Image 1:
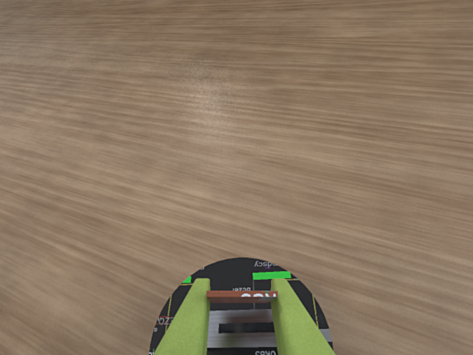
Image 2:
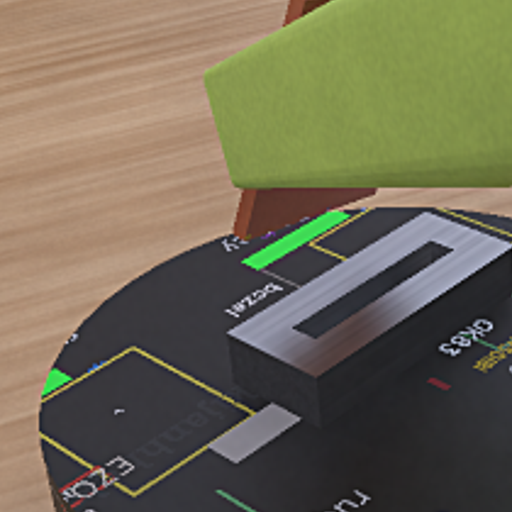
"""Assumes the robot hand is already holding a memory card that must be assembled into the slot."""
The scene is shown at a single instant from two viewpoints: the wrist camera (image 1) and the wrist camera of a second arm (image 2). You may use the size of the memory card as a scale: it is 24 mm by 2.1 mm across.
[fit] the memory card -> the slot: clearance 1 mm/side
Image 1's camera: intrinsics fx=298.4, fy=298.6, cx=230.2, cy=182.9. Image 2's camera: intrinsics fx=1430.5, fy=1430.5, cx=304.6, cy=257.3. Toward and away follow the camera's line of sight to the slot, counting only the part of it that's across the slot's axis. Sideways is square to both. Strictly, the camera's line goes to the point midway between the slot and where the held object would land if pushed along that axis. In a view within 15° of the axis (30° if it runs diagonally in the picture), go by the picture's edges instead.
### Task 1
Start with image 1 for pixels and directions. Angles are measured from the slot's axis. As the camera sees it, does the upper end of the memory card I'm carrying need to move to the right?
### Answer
No
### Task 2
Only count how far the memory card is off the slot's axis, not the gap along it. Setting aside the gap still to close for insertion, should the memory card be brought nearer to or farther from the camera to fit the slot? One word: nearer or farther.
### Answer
nearer
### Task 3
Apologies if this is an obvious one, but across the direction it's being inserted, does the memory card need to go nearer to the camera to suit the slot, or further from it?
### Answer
nearer
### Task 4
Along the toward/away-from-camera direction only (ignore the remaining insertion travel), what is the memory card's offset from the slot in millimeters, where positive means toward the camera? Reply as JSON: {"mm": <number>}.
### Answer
{"mm": -9.0}
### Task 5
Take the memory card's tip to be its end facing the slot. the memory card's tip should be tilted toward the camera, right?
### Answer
yes
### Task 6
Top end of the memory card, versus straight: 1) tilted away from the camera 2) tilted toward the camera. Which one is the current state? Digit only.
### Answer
2
